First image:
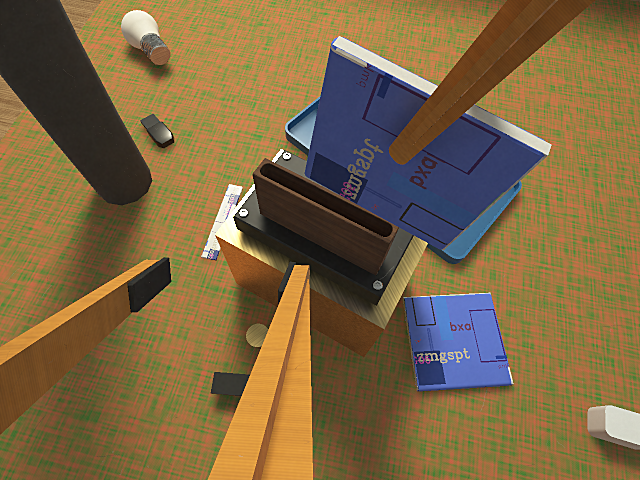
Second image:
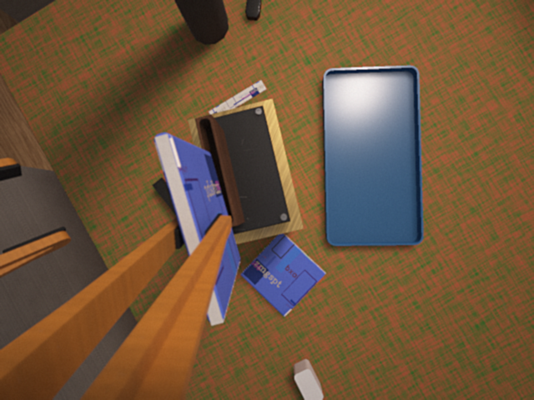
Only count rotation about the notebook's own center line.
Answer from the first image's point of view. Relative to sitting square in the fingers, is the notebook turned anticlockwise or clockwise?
anticlockwise
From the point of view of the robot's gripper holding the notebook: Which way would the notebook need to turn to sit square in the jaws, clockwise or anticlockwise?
clockwise
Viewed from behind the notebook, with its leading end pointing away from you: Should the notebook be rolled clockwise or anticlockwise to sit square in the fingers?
clockwise
